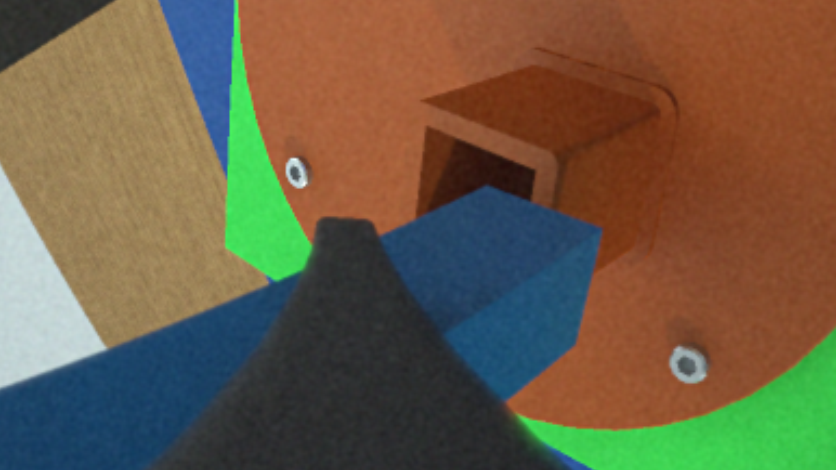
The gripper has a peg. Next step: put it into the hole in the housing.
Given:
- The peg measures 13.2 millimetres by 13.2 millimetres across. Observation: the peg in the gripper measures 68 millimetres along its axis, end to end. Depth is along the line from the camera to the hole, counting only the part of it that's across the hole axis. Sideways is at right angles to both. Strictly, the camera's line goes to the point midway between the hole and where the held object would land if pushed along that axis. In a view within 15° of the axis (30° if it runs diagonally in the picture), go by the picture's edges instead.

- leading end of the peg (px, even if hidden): (536, 262)
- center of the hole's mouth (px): (470, 209)
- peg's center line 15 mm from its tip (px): (451, 316)
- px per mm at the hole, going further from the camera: 6.7
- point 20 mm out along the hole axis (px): (337, 267)
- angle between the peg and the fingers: 41 degrees
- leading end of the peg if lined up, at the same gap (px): (451, 217)
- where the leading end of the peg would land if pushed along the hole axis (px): (553, 252)

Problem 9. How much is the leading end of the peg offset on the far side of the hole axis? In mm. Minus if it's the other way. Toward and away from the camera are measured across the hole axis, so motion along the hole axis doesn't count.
-7.7

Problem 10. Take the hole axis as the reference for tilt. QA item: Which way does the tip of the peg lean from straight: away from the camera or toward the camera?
The tip leans 5° away from the camera.
